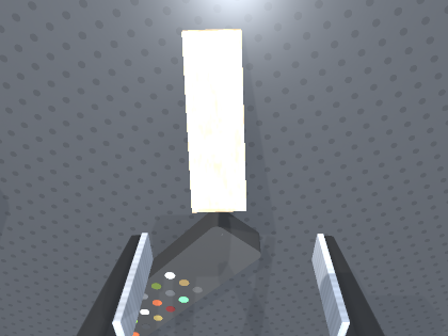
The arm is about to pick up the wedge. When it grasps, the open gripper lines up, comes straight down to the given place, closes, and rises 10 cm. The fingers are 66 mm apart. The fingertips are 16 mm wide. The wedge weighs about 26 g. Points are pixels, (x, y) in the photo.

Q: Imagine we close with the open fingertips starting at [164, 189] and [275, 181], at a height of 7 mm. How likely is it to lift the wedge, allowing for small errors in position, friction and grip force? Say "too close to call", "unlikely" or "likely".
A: too close to call
